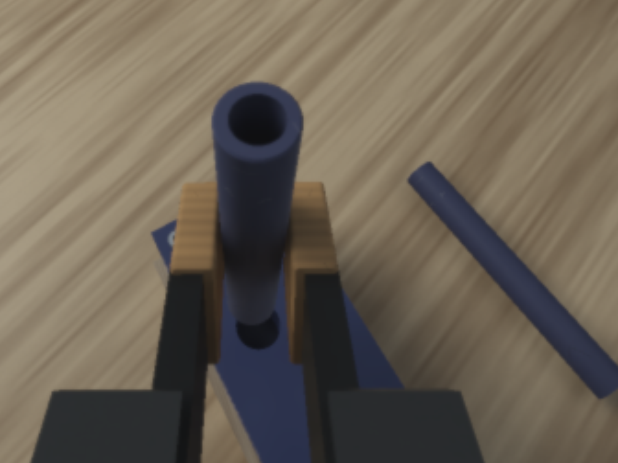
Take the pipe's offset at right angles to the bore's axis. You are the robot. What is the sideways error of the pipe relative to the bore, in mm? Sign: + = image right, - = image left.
-1.5 mm
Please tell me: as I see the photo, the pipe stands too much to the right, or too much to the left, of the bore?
Too much to the left
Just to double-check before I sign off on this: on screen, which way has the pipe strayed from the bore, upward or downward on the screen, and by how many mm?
Upward, 1.7 mm
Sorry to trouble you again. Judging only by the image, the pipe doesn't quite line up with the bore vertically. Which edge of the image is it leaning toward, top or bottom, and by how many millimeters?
Top, 1.7 mm
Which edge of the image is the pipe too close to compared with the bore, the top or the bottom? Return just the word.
top
